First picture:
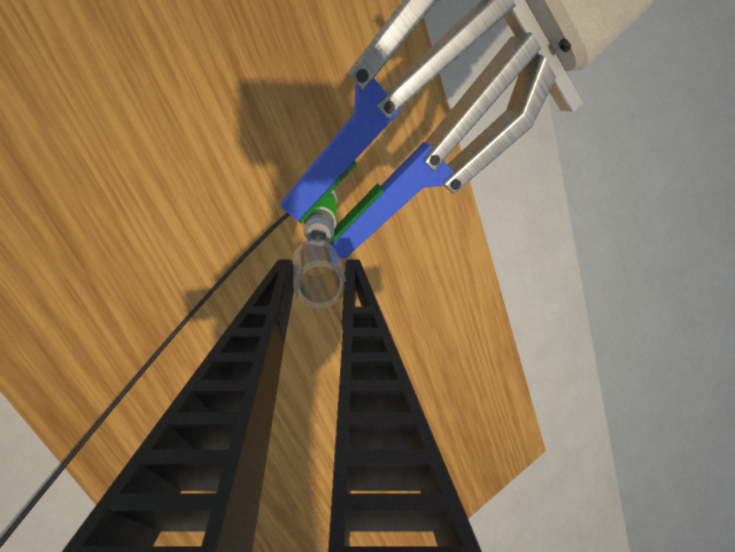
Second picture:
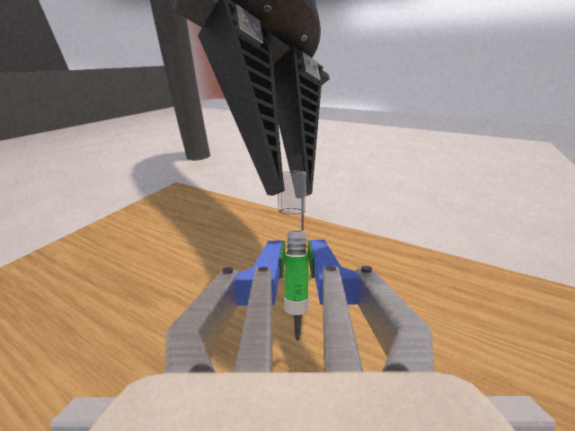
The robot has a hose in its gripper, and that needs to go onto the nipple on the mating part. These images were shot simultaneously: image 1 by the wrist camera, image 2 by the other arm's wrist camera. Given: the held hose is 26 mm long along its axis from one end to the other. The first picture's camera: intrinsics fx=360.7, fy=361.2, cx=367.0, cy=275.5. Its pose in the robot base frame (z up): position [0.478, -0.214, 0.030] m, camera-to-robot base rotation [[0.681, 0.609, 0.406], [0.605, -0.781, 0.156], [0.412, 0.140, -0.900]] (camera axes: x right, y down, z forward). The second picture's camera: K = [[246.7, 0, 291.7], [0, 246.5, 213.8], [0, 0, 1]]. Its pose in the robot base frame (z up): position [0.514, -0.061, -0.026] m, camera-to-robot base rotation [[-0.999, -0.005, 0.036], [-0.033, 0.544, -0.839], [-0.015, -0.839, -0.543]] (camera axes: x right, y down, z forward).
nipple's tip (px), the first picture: x=318, y=234
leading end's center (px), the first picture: x=315, y=260
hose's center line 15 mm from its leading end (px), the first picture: x=318, y=273
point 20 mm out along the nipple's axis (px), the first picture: x=316, y=255
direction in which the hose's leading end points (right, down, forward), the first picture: [-0.19, -0.38, 0.91]
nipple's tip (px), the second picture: x=296, y=231
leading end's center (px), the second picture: x=291, y=211
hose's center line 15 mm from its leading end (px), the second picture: x=291, y=188
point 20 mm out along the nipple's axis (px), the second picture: x=296, y=200
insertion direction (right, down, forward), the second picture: [0.00, 1.00, 0.08]
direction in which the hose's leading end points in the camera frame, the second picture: [0.00, 0.97, 0.25]
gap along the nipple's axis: 13 mm
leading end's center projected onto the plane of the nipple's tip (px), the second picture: x=291, y=230
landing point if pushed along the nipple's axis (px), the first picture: x=317, y=246
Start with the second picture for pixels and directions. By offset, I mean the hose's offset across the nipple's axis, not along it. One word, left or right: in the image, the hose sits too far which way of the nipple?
left
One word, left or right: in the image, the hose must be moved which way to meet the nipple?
right
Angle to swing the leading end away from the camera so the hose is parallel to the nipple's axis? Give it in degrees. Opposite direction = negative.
-10
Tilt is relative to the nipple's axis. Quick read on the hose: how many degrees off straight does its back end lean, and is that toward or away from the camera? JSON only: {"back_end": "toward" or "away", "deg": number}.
{"back_end": "toward", "deg": 10}
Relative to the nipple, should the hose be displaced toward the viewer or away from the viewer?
Toward the viewer
